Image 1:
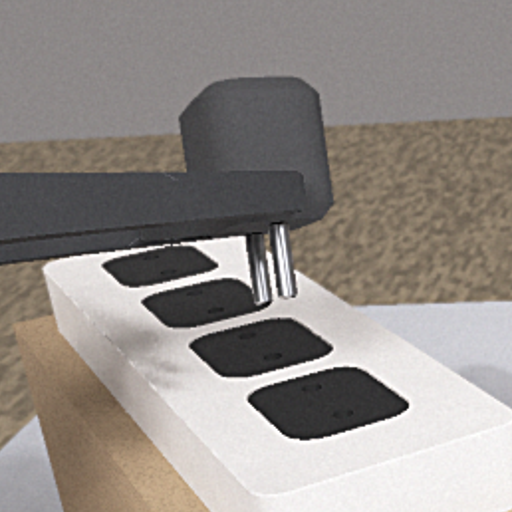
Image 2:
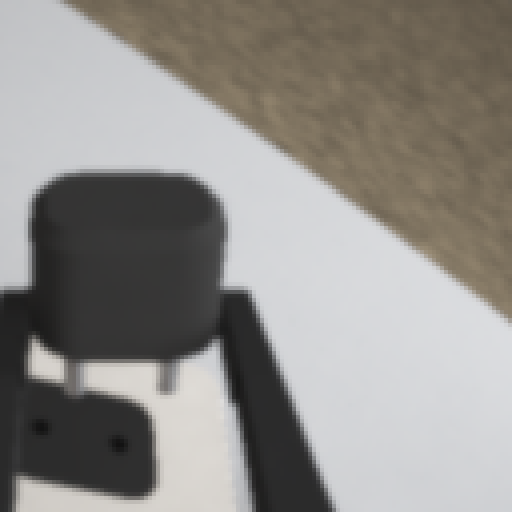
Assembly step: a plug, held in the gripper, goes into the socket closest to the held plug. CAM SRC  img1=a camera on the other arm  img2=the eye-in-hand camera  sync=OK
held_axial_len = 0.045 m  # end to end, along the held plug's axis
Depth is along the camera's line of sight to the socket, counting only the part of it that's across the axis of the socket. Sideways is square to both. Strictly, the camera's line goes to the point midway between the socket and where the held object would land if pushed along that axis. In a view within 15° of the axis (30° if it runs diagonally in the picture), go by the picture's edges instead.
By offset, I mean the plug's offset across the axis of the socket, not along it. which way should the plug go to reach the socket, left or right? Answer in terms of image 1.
right
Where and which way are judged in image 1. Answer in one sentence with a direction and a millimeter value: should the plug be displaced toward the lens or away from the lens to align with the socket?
It should be displaced 2 mm away from the lens.
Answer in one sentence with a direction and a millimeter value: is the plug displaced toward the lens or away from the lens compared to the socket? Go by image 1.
It is displaced 2 mm toward the lens.
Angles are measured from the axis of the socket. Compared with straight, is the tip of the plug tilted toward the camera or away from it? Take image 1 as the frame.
The tip is tilted 21° toward the camera.
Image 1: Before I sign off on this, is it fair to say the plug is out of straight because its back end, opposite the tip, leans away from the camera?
Yes
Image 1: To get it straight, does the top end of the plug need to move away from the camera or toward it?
Toward
